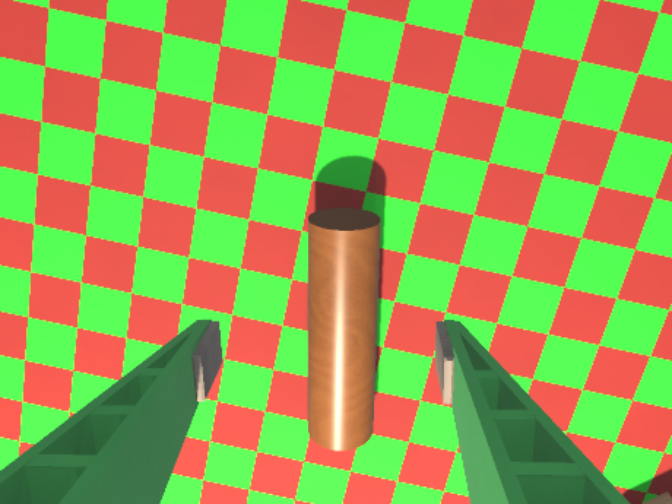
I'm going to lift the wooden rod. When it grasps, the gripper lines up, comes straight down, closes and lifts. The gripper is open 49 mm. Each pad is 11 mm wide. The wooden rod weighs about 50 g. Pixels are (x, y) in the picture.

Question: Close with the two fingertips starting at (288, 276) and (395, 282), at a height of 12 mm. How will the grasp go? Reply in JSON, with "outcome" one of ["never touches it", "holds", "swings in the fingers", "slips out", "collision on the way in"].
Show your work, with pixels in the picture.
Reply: Way in: clear.
The fingers overlap it by 20 mm from their tips.
Width at the pads: 31 mm
Once gripped, the pads press on it head-on.
Weight: about 50 g
Center of mass: (342, 328), 23 mm horizontally from the middle of where it's gripped
The pads can hold that.
Answer: {"outcome": "holds"}
